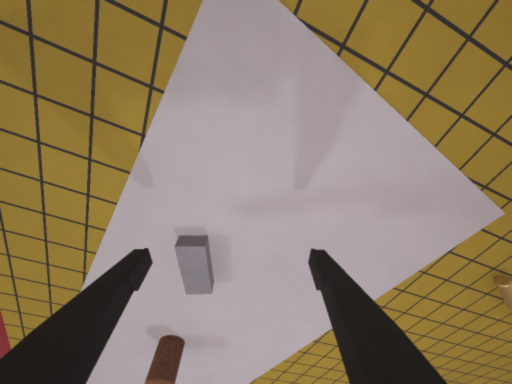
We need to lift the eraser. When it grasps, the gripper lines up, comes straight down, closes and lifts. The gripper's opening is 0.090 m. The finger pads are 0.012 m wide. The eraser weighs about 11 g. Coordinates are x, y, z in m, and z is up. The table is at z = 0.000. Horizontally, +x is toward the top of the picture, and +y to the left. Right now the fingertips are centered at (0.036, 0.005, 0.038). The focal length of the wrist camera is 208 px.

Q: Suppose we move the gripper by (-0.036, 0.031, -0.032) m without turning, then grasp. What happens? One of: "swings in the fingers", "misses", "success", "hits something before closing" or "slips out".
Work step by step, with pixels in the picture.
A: Open fingertips: (139, 258) and (254, 258)
Their height above the table: 0.006 m
Way in: clear.
The fingers overlap it by 0.006 m from their tips.
Width at the pads: 0.021 m
Once gripped, the pads press on it head-on.
Weight: about 11 g
Center of mass: (196, 266), 0.009 m horizontally from the middle of where it's gripped
The pads can hold that.
Answer: success

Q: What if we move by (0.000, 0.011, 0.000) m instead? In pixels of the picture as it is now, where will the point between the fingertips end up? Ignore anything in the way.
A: (212, 255)
